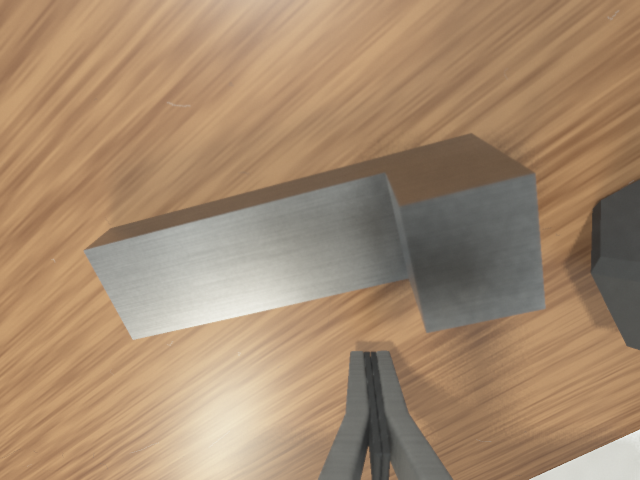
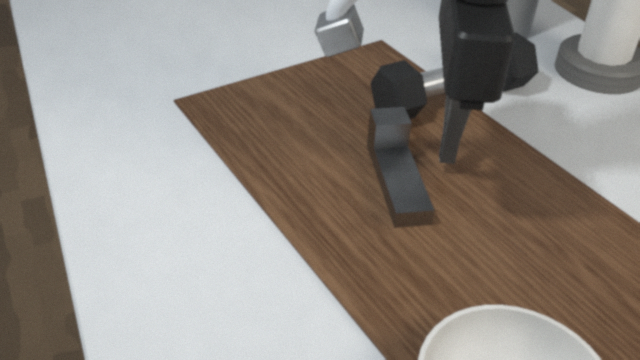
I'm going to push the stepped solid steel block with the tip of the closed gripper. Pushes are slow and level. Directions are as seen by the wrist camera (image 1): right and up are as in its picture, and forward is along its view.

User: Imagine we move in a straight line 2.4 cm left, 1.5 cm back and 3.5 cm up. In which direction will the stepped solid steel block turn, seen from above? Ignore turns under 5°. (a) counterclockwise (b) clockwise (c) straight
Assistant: b

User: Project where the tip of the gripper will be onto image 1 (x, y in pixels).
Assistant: [287, 254]

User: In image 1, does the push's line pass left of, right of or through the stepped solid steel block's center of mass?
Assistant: Left of it

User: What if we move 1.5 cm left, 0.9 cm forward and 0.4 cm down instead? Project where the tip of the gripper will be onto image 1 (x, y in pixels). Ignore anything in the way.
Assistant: [319, 371]
